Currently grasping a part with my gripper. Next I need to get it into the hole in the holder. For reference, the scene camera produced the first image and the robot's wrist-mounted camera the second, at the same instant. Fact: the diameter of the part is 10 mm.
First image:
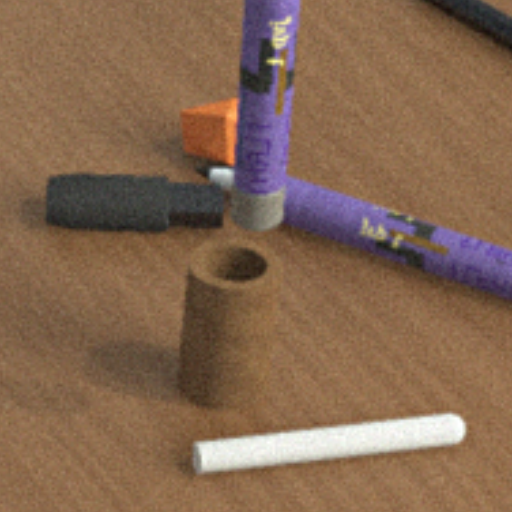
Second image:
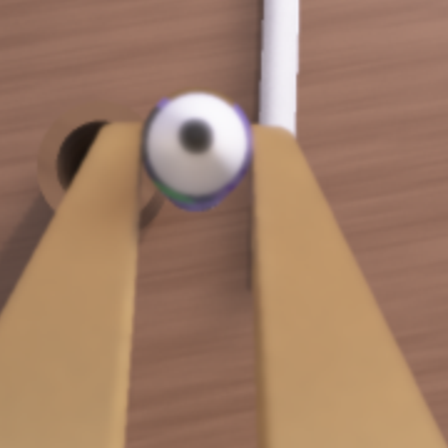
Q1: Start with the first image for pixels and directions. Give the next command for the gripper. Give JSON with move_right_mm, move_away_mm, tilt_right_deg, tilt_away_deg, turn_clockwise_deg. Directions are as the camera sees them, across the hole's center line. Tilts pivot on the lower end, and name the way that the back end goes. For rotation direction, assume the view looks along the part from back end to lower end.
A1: {"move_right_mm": -3.0, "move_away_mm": 15.2, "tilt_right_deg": 2, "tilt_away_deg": 2, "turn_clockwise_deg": 0}
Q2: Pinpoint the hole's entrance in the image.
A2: x=235, y=263
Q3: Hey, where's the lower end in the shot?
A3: x=256, y=219
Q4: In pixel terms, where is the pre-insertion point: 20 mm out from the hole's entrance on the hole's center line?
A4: x=245, y=177
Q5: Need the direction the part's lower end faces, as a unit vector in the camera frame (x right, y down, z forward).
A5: [0.02, 0.73, 0.68]
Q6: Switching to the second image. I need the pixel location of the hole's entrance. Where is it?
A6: x=99, y=164
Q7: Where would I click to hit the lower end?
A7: x=196, y=174
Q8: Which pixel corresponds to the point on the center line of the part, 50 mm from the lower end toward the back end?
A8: x=196, y=156
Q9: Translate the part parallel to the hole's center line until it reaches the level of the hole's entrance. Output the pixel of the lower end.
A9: x=198, y=185
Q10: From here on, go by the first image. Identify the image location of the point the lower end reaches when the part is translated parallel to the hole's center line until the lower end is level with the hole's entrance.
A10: x=246, y=307
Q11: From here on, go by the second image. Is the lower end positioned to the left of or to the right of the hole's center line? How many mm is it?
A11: right, 15.2 mm
